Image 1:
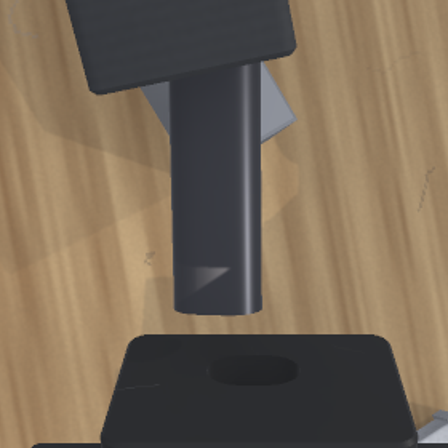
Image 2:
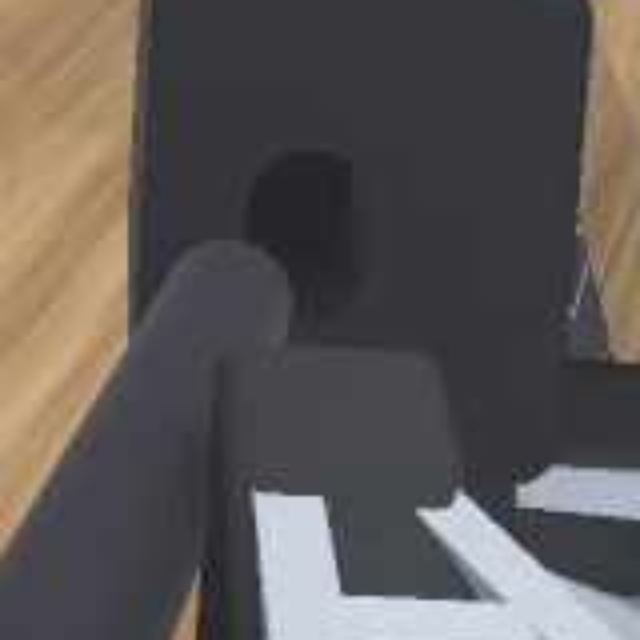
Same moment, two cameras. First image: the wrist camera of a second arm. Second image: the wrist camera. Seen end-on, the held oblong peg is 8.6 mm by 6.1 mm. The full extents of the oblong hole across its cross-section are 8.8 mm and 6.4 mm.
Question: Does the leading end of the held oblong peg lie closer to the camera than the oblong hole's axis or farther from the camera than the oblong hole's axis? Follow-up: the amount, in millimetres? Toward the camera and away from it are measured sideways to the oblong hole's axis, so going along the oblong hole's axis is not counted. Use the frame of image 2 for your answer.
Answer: 2 mm farther
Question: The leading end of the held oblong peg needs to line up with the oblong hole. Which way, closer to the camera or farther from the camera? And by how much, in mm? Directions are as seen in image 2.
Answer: 2 mm closer
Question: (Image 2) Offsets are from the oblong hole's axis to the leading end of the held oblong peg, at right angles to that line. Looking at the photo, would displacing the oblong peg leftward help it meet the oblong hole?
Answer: No
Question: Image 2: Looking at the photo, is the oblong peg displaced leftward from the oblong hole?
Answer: Yes
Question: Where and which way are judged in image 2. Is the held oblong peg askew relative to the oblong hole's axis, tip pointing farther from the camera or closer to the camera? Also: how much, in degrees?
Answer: 2 degrees farther
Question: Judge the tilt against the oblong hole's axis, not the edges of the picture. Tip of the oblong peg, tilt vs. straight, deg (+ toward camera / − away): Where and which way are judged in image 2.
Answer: -2°
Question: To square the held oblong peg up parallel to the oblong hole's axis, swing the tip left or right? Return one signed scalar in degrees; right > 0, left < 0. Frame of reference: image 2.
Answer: -10
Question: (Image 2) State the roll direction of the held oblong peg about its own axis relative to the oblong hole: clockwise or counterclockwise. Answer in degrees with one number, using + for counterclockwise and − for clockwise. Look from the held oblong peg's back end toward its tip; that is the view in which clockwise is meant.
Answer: -9
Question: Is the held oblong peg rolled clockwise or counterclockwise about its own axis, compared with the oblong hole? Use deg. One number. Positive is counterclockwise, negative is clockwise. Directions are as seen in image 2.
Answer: -9
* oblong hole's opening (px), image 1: (253, 369)
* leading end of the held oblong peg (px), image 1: (218, 308)
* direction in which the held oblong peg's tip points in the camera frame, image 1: [0.01, 0.98, 0.19]
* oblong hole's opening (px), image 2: (308, 235)
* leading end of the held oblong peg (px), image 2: (223, 323)
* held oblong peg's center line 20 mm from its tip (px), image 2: (154, 465)
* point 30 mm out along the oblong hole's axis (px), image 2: (367, 441)
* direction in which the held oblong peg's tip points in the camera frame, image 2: [0.18, -0.14, 0.97]
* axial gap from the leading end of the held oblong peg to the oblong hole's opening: 4 mm
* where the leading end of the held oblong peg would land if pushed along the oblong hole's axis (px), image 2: (220, 297)
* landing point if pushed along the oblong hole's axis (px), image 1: (218, 350)
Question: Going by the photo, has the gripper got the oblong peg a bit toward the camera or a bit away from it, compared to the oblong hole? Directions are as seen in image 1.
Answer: A bit away from the camera, 4 mm.
